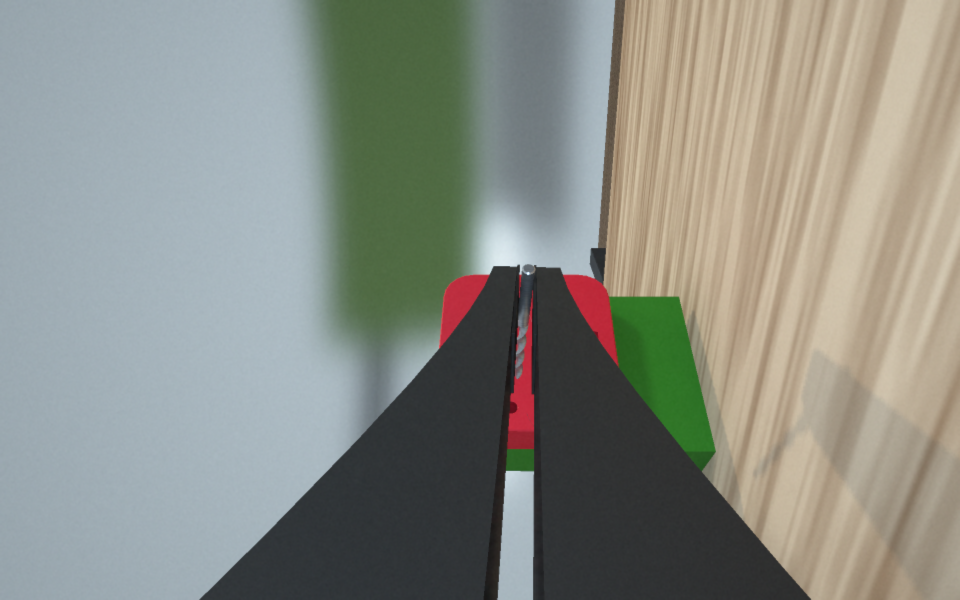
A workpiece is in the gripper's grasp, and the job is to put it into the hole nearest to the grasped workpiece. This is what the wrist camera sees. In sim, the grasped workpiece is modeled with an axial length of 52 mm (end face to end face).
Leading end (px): (517, 374)
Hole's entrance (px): (511, 407)
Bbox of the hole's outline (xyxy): [504, 401, 517, 413]
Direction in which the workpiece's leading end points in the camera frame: [-0.01, 0.60, 0.80]
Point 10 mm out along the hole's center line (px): (511, 392)
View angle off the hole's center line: 27°
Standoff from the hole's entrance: 1.37 cm
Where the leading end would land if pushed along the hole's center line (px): (516, 395)
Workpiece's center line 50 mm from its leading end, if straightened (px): (519, 269)
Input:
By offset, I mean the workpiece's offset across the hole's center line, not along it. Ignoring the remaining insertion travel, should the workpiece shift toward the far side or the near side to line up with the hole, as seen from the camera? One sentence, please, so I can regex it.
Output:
It should shift toward the near side.
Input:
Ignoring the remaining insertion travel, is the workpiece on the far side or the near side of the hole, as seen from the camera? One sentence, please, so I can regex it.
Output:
It is on the far side.
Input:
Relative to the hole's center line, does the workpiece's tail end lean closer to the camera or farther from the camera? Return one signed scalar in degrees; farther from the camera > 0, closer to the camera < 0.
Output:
-1
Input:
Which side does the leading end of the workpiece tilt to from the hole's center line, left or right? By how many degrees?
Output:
Left, 2°
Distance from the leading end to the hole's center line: 0.47 cm
